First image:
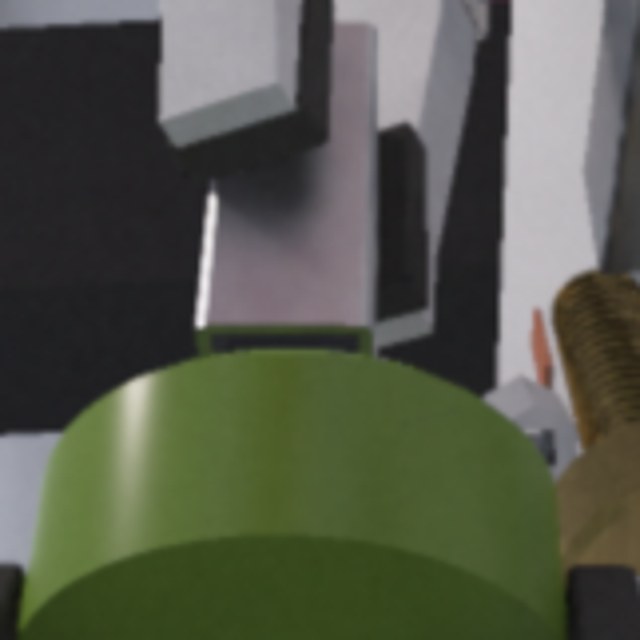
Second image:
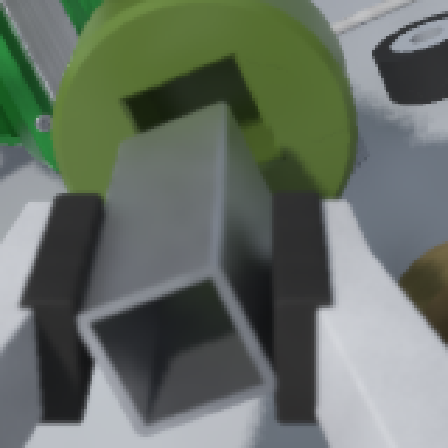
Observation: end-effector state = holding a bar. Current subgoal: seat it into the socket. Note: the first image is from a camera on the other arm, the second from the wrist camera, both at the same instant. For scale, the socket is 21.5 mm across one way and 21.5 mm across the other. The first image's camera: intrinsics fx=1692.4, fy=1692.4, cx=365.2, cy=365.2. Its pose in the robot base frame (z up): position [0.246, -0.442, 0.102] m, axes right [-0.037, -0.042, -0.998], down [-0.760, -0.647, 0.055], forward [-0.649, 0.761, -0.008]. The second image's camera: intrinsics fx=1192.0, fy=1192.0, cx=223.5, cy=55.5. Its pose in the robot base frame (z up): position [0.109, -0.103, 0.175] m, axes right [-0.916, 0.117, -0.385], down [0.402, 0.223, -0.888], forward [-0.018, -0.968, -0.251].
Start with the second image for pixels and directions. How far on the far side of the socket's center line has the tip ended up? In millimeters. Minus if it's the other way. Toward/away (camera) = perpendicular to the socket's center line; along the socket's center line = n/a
+0.1
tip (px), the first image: [288, 381]
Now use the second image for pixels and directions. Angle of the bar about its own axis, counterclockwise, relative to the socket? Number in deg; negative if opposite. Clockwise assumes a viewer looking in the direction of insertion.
0
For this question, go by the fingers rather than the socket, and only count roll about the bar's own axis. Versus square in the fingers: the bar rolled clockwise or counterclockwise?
counterclockwise
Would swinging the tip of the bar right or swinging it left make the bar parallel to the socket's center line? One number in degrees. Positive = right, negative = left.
0
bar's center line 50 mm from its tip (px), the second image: [178, 341]
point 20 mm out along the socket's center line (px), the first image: [291, 365]
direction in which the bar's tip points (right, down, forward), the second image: [0.02, -0.34, 0.94]
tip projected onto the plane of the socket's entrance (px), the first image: [281, 503]
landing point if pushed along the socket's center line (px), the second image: [199, 130]
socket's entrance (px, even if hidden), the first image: [283, 505]
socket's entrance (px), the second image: [202, 130]
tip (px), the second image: [195, 172]
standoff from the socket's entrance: 17.2 mm
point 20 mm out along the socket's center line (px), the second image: [198, 179]
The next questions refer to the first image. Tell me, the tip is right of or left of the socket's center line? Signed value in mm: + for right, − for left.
-0.3
